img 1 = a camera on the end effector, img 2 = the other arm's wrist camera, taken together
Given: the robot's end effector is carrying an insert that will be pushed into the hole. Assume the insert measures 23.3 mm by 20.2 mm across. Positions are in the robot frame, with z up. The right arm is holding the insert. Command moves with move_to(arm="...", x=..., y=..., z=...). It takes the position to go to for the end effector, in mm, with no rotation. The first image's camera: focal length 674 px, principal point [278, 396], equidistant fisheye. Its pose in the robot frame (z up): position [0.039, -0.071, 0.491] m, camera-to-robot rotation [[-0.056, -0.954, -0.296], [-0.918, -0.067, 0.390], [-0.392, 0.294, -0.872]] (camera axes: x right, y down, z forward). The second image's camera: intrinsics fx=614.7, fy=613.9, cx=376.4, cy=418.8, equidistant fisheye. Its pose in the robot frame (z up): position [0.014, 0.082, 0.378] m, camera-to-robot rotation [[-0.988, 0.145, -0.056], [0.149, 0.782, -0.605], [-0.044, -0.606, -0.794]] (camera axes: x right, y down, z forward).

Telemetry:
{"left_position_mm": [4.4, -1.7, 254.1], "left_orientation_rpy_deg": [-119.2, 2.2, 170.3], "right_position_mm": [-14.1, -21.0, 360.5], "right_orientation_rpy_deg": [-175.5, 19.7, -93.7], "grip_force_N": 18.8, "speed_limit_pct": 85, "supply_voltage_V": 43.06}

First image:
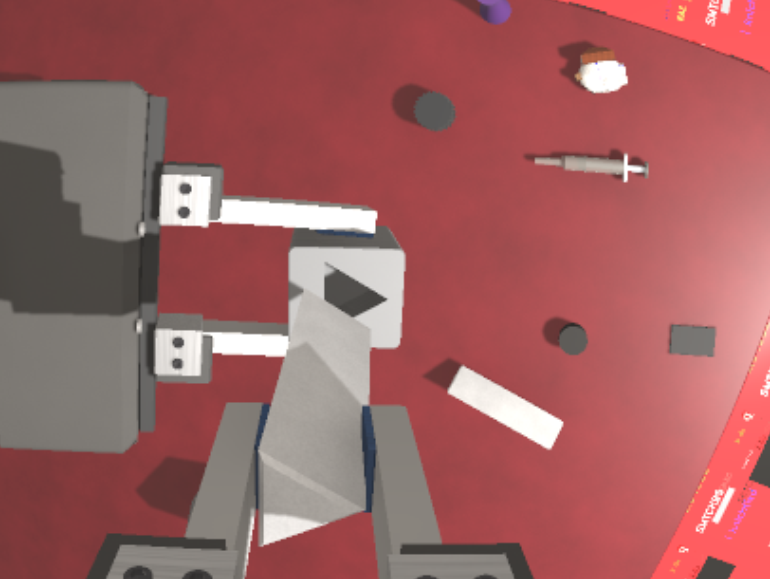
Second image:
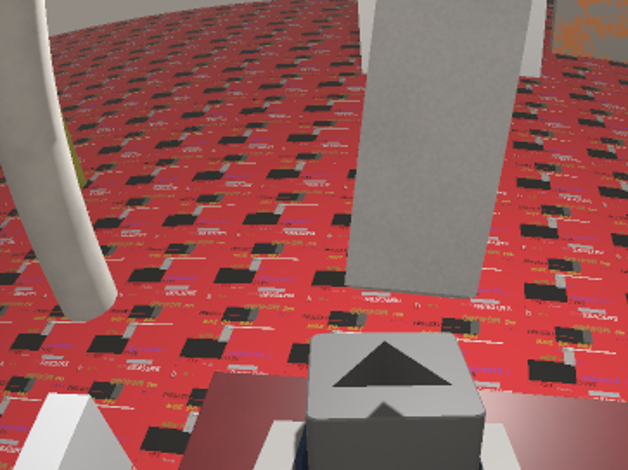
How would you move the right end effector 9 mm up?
move_to(arm="right", x=-14.1, y=-21.0, z=369.5)
